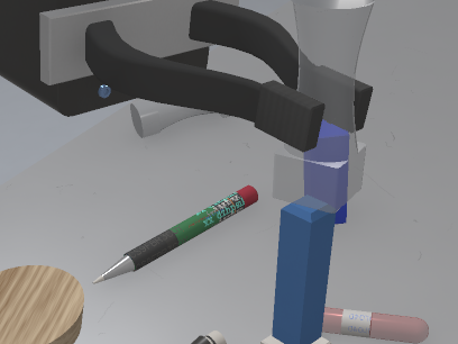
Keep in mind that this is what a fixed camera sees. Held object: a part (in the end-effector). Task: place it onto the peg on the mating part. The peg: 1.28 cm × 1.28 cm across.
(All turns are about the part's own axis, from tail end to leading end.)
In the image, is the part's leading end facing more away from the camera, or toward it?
away
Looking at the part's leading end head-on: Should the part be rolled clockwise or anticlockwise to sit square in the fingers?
anticlockwise
